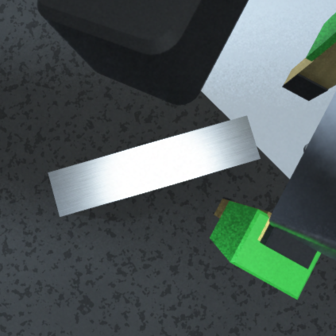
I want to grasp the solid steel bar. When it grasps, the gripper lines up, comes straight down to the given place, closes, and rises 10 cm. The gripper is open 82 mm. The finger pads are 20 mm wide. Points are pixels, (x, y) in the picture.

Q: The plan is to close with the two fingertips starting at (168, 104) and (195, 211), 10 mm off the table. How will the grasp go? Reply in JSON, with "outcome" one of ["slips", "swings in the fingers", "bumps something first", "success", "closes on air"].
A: {"outcome": "success"}
